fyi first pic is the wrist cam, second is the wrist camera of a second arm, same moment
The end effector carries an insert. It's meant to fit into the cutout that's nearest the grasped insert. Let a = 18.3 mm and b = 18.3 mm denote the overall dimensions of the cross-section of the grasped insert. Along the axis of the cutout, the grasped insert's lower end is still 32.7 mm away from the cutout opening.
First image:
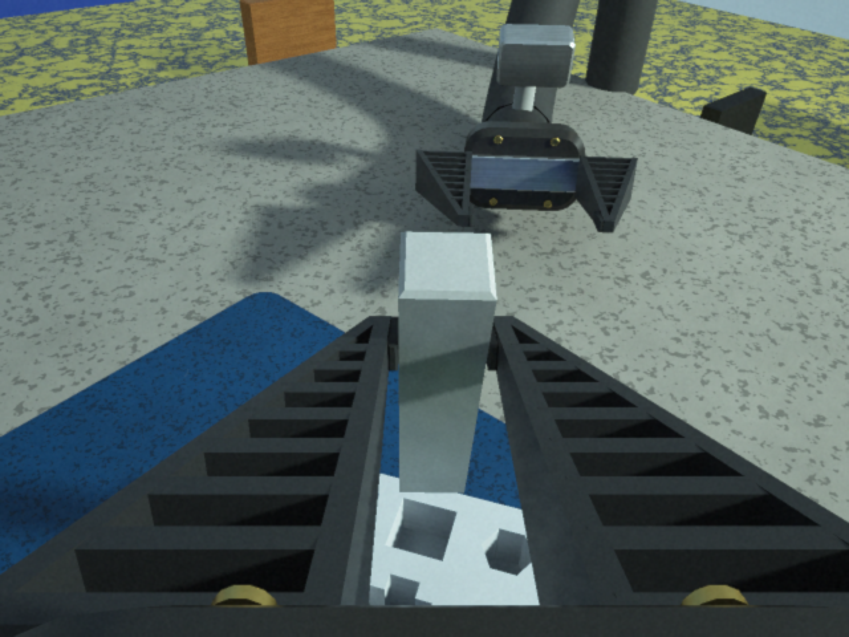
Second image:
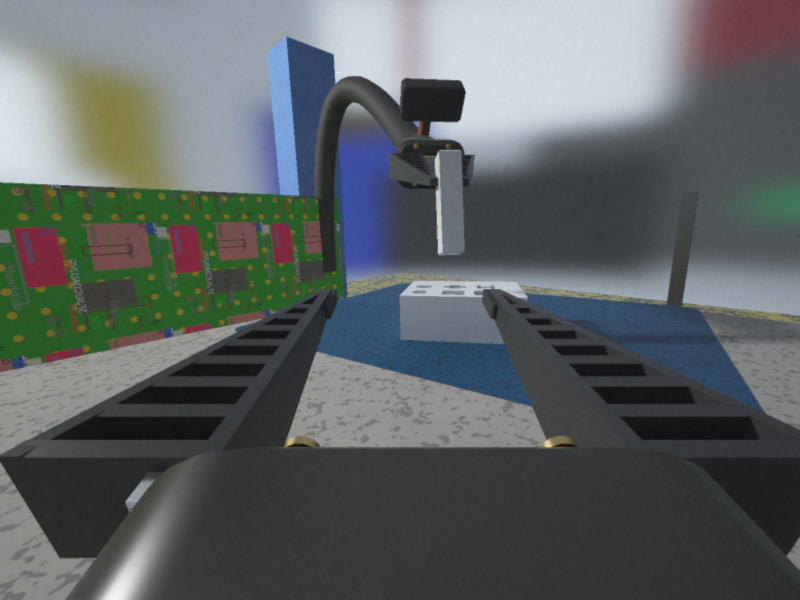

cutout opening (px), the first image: [422, 528]
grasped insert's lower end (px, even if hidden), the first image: [431, 465]
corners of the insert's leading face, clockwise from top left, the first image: [405, 441], [457, 442], [459, 491], [403, 490]
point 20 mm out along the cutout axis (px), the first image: [423, 490]
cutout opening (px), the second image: [453, 292]
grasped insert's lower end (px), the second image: [451, 254]
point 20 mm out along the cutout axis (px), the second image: [453, 269]
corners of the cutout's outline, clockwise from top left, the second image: [443, 290], [464, 290], [464, 294], [441, 294]
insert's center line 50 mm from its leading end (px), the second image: [449, 194]
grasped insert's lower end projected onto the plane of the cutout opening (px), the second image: [450, 292]
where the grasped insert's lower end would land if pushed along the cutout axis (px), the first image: [428, 529]
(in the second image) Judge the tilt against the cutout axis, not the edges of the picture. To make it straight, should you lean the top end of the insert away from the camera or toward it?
toward
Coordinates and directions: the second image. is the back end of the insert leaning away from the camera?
yes
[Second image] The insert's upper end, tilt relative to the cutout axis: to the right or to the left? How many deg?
left, 2 degrees
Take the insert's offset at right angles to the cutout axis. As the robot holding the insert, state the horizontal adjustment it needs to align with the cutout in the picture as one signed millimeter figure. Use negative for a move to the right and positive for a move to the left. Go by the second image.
-2.0 mm
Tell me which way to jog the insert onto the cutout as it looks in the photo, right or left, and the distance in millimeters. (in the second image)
Right, 2.0 millimeters
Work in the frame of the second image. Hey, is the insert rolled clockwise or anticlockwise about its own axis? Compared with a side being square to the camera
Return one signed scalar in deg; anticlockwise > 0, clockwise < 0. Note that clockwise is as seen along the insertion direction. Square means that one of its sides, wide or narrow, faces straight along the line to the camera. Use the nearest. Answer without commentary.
13
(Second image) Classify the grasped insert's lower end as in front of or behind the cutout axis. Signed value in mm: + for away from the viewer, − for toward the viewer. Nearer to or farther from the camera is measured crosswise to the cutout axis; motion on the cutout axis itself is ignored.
0.1
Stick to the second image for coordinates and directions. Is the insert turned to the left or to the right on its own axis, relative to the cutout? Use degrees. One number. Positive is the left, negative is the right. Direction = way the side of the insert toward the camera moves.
-16
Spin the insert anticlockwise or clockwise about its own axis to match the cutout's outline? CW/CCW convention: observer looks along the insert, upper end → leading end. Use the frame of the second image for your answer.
clockwise
